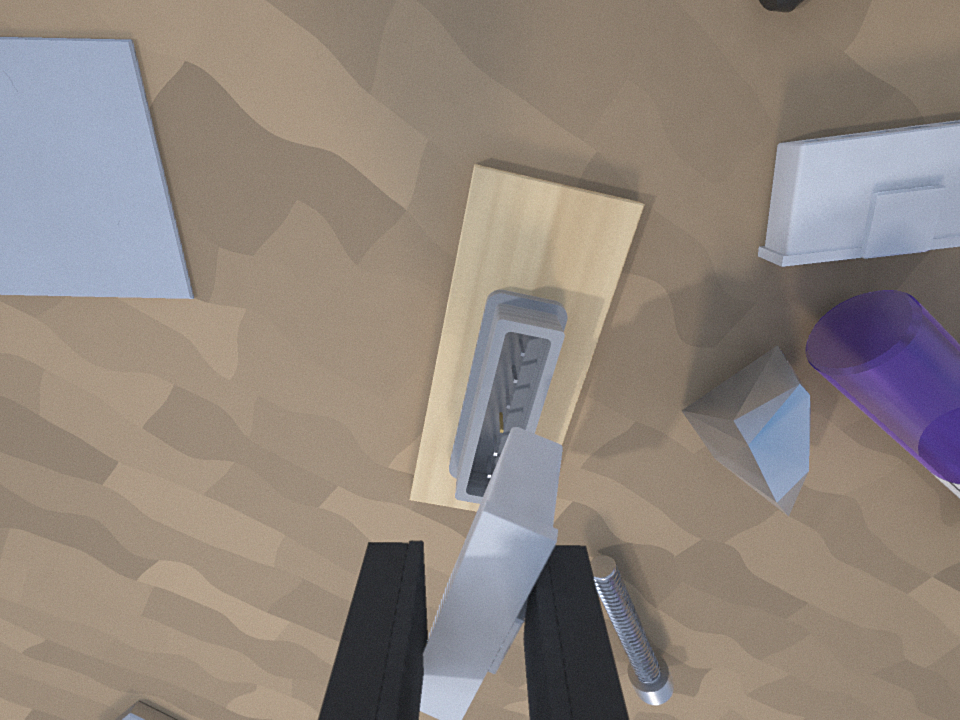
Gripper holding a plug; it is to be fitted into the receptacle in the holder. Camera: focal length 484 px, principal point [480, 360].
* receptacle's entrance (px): [505, 423]
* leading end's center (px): [499, 523]
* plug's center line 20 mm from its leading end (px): [471, 623]
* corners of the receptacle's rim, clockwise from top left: [506, 330], [552, 340], [504, 500], [464, 494]
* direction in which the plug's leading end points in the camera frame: [0.22, -0.38, 0.90]
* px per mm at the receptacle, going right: 4.9
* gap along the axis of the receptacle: 20.3 mm
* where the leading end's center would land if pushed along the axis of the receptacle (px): [496, 453]
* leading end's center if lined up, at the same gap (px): [509, 488]
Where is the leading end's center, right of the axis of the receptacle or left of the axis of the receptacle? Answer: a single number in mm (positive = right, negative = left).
-2.1
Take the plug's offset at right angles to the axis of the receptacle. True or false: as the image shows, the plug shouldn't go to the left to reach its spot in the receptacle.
True
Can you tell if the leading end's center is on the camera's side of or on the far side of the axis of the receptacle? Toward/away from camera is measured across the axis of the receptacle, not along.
far side
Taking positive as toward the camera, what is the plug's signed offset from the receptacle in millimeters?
-7.3 mm
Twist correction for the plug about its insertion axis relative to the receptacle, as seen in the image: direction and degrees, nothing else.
counterclockwise 5.6°
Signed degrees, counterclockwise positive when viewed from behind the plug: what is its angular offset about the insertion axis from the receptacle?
-5.6
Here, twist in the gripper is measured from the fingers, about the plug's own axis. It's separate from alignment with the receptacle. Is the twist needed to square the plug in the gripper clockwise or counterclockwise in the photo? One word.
counterclockwise
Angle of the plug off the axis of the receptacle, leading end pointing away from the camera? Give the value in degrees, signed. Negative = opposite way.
2.9
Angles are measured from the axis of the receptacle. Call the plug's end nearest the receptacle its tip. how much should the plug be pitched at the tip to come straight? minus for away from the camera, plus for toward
+2.9°
